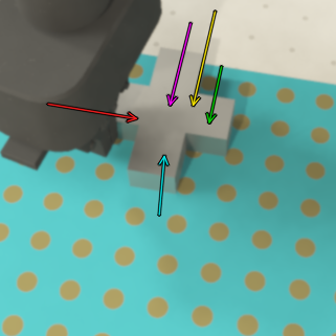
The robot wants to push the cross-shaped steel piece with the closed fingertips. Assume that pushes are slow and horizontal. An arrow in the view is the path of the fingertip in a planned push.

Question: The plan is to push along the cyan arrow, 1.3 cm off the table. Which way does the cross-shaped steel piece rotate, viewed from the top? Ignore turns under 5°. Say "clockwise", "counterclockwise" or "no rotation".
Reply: no rotation
